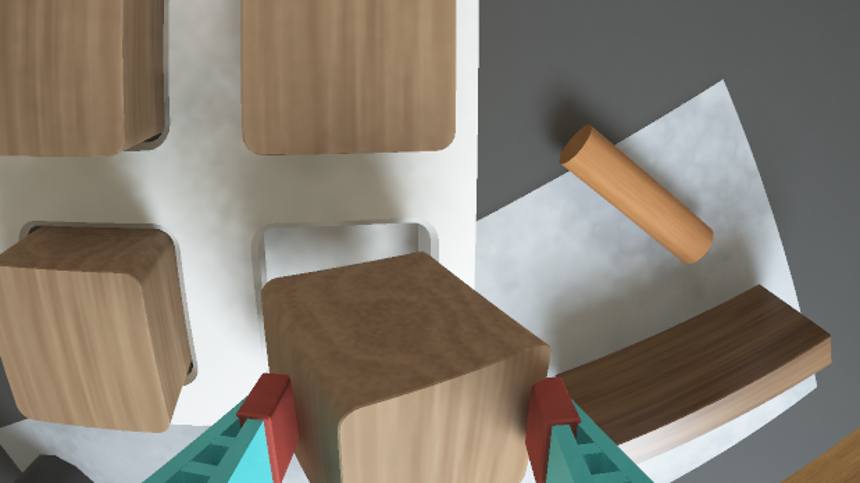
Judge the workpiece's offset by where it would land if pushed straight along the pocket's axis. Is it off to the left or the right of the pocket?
left
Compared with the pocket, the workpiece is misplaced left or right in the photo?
Left
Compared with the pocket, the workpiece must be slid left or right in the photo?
Right
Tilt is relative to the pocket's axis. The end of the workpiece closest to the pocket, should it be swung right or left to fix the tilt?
It should be swung right.
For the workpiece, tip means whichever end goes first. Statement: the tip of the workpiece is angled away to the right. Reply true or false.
false
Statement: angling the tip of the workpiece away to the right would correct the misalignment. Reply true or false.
true
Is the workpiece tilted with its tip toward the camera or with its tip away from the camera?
It's tilted 9° with its tip toward the camera.
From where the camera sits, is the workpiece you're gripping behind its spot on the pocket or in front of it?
Behind
